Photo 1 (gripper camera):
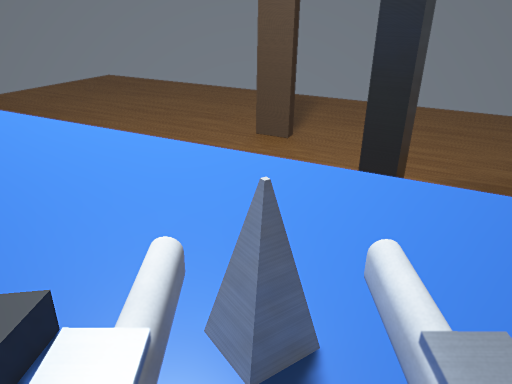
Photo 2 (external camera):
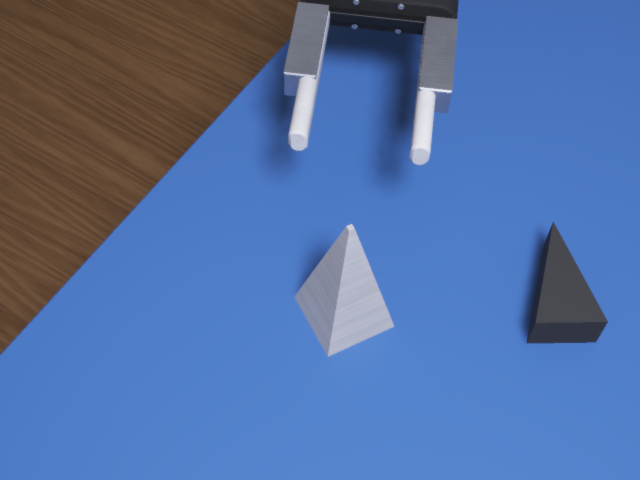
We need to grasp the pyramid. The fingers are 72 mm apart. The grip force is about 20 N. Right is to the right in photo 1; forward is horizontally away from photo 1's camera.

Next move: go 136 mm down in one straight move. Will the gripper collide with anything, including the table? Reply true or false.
true
